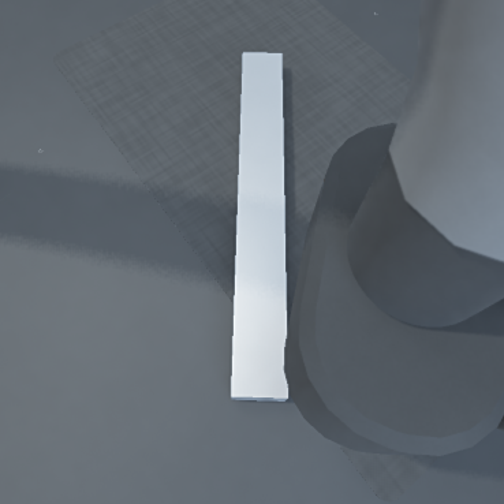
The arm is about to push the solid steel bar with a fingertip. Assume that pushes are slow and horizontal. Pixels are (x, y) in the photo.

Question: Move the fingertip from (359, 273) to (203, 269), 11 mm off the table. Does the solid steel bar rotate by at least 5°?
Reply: Yes
